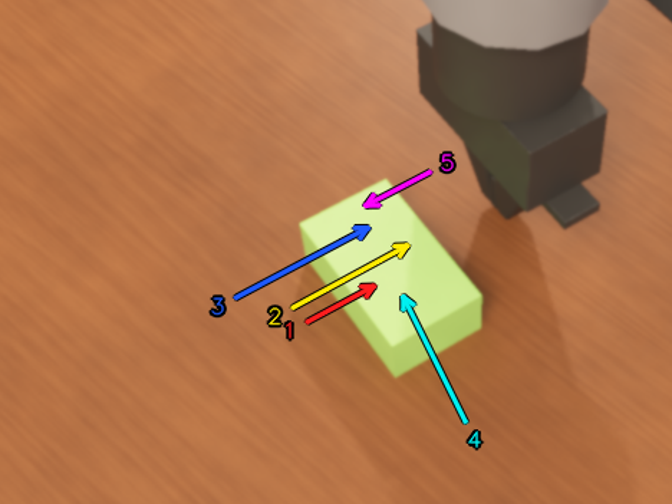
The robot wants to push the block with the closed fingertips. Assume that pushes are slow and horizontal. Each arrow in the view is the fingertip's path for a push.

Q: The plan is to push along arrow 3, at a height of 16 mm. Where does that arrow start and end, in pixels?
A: From [235, 297] to [367, 227]

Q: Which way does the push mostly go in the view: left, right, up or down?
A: right

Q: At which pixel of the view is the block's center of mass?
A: [390, 275]

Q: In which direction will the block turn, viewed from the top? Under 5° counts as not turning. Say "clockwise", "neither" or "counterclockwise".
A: clockwise
